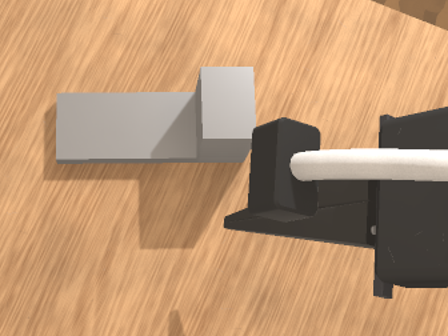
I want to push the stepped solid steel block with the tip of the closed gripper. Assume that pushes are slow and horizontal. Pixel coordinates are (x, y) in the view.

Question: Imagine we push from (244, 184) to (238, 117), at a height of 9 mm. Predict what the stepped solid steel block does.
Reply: It slides, and turns counterclockwise by about 25° (seen from above).
